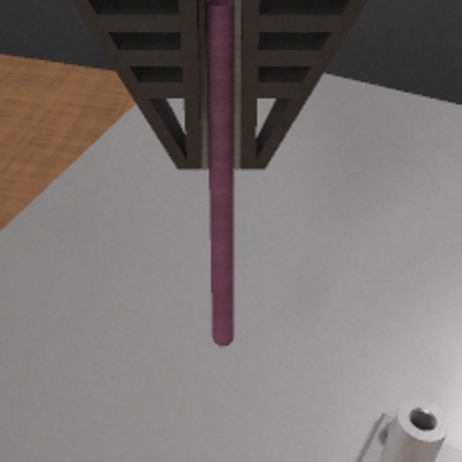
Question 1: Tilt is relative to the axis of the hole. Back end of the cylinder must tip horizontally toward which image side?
Right
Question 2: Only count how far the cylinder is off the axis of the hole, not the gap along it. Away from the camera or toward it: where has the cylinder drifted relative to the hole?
Away from it
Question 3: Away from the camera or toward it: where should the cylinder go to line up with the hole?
Toward it
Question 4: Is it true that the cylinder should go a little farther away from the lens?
No
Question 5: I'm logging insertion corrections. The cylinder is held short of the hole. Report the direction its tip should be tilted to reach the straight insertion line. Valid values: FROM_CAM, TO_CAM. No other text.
FROM_CAM
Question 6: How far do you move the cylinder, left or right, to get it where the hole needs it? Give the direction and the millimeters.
41.2 mm right
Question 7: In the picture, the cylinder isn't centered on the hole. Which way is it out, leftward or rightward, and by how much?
Leftward, 41.2 mm
